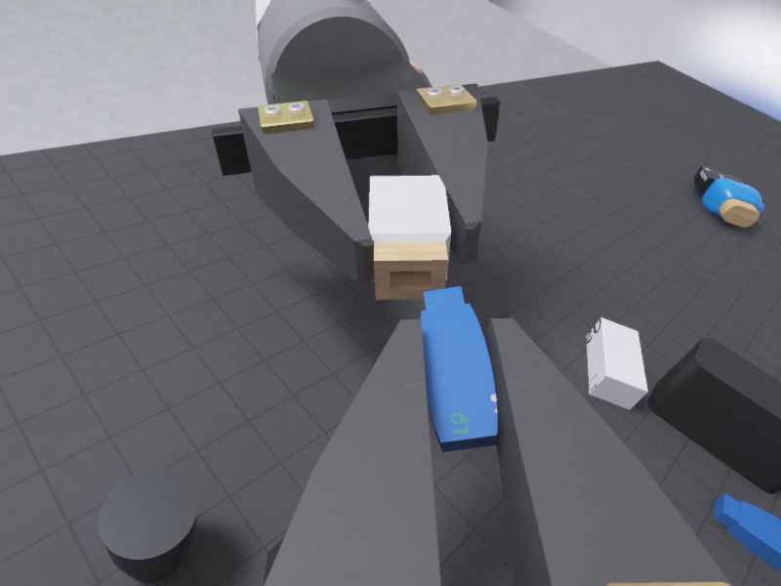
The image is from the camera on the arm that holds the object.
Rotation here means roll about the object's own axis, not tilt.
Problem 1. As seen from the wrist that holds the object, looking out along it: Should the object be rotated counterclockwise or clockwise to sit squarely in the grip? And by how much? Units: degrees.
clockwise, 8°
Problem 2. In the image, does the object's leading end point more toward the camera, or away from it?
away
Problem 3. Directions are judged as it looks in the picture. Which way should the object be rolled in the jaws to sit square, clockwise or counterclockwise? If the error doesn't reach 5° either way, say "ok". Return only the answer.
clockwise
